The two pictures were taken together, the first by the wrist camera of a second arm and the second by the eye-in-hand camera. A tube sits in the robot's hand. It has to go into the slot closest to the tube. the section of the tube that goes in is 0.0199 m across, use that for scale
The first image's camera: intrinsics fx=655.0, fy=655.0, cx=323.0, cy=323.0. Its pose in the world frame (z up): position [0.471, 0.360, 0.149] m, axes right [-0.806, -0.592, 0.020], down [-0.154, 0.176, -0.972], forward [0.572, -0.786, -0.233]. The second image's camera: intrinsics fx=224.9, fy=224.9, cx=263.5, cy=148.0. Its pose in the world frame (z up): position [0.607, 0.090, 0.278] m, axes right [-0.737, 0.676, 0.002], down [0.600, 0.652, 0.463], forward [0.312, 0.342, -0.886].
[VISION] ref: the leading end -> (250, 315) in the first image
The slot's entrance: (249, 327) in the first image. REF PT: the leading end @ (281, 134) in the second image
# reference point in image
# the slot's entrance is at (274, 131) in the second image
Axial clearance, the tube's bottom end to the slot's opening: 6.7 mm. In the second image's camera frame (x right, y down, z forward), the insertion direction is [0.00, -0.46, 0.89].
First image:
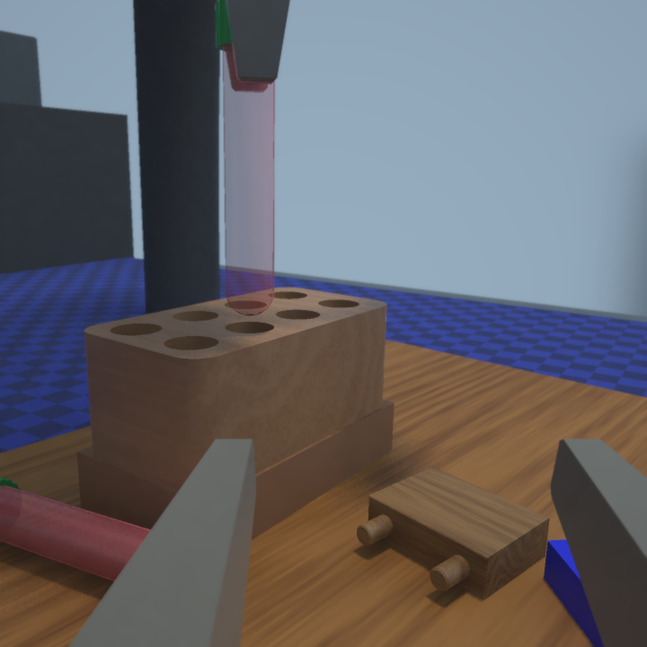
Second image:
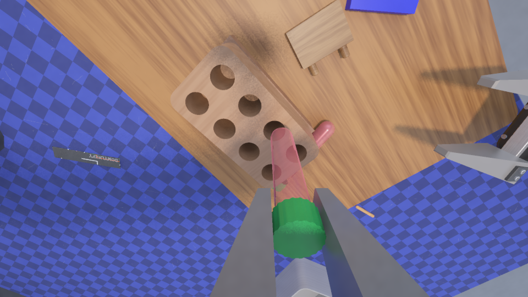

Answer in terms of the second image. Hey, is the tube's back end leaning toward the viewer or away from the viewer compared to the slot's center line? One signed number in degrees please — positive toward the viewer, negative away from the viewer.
0
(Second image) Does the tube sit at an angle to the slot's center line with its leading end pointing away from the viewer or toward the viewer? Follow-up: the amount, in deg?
0°
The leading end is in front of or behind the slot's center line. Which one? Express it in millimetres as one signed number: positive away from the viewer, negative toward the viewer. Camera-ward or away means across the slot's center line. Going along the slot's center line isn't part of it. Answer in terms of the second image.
+1.2
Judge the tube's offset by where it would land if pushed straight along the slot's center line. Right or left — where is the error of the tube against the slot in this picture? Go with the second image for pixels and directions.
Right
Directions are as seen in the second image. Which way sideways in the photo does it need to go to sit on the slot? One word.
left
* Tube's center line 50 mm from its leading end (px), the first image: (249, 192)
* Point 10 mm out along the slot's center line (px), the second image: (274, 135)
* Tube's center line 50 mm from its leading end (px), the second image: (285, 162)
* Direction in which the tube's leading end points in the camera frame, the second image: [0.00, -0.46, 0.89]
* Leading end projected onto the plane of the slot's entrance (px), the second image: (280, 131)
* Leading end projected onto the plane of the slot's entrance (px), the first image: (250, 330)
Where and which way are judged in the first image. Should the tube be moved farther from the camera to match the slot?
Yes
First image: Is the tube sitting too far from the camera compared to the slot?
No
